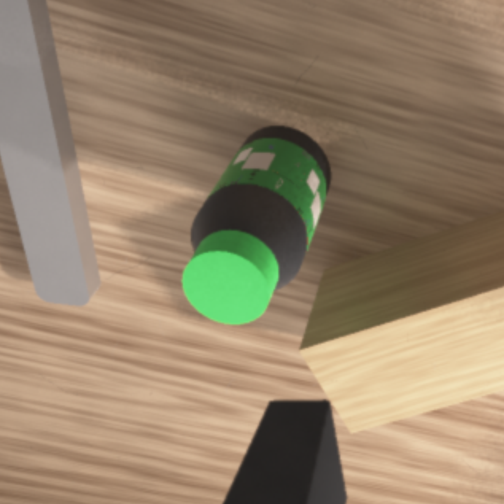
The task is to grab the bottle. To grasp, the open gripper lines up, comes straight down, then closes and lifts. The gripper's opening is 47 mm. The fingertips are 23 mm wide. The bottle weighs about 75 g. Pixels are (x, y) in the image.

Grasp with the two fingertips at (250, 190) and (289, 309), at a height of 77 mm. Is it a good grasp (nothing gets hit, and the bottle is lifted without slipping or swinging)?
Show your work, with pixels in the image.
Way in: clear.
The fingers overlap it by 21 mm from their tips.
Width at the pads: 31 mm
Once gripped, the pads press on it about 25° from head-on.
Weight: about 75 g
Center of mass: (262, 215), 8 mm horizontally from the middle of where it's gripped
The pads can hold that.
Answer: Yes.
